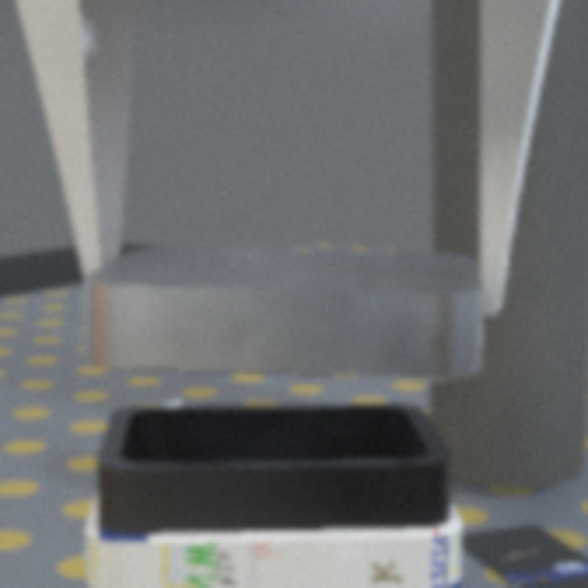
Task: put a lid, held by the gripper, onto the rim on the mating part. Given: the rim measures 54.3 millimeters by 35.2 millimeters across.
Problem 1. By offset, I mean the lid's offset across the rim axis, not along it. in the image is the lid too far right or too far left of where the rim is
too far right
